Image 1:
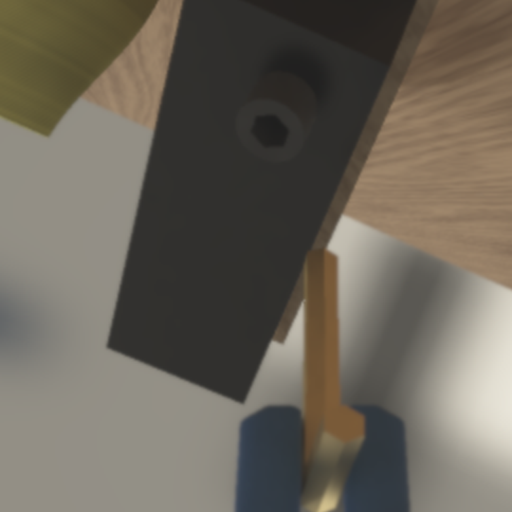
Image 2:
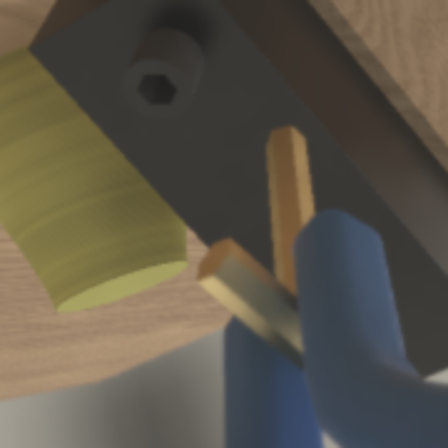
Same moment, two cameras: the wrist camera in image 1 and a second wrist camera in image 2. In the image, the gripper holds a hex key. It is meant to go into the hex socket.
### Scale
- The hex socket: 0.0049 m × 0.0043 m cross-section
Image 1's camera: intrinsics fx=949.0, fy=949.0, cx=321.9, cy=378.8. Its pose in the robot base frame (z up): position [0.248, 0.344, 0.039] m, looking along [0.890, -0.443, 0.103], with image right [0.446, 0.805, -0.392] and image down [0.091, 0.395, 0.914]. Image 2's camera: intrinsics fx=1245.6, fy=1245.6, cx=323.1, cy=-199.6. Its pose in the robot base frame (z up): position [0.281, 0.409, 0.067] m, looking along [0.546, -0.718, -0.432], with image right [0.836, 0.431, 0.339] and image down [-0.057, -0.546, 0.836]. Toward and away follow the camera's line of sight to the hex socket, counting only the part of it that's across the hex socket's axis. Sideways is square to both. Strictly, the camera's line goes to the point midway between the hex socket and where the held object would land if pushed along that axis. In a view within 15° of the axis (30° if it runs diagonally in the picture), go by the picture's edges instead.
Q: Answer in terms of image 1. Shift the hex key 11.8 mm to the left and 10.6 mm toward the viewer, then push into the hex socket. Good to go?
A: No. Swing the hex key's back end 15° to the left, pivoting on its leading end. Twist it 7° clockwise, as seen from its back end. Then make that move, and guide it straight in.
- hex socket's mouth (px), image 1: [269, 131]
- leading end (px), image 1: [321, 258]
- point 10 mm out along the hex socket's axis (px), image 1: [244, 181]
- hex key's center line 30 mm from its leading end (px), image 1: [320, 465]
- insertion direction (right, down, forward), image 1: [0.25, -0.72, 0.65]
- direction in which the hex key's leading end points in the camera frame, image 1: [0.00, -0.79, 0.61]
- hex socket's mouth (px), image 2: [157, 89]
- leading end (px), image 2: [285, 141]
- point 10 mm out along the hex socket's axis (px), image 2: [134, 146]
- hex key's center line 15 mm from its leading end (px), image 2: [293, 220]
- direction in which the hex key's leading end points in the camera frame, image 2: [-0.08, -0.26, 0.96]
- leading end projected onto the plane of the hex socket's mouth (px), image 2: [291, 116]
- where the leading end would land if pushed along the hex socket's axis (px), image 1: [329, 236]
